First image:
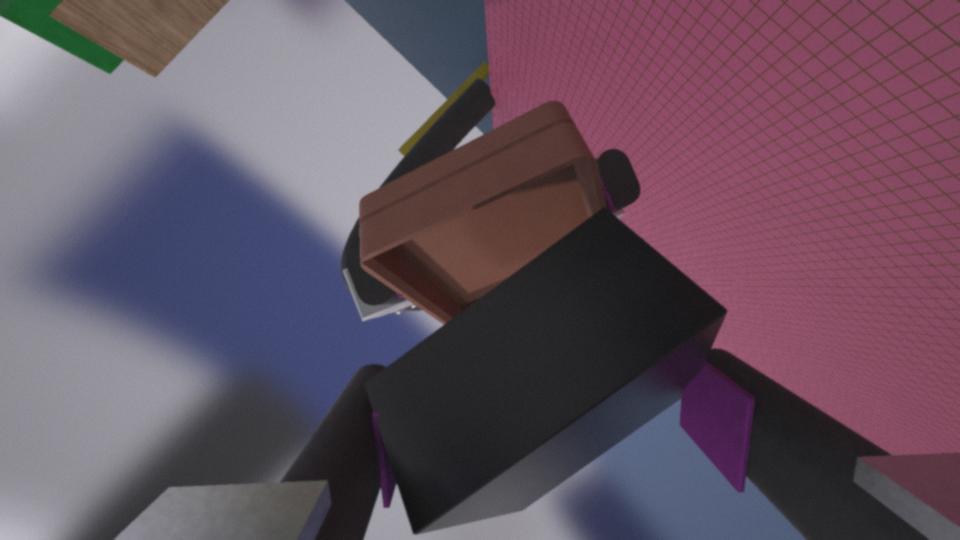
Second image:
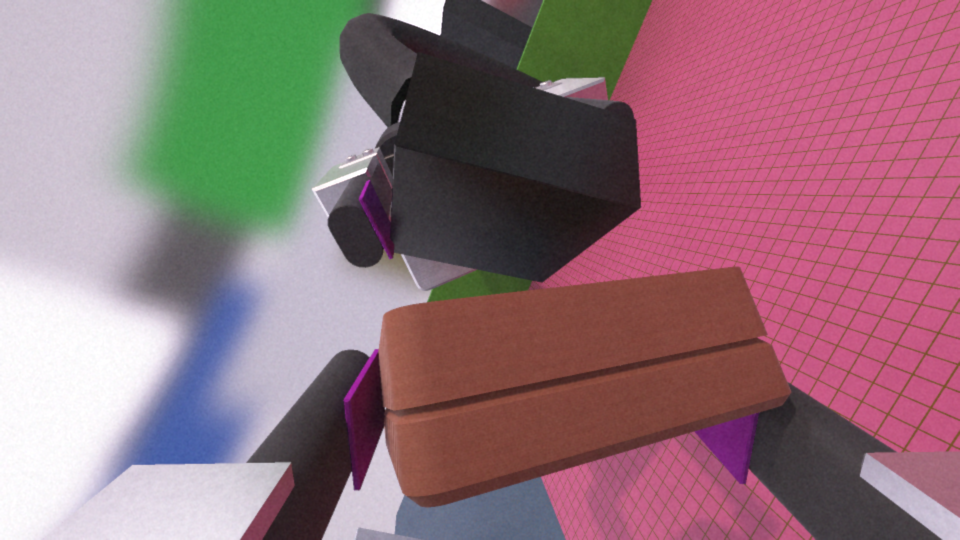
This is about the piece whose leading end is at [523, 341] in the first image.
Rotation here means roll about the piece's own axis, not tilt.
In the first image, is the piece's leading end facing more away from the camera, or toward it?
Away
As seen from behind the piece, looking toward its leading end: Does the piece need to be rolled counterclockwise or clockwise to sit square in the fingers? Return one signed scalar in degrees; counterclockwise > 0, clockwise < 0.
-23
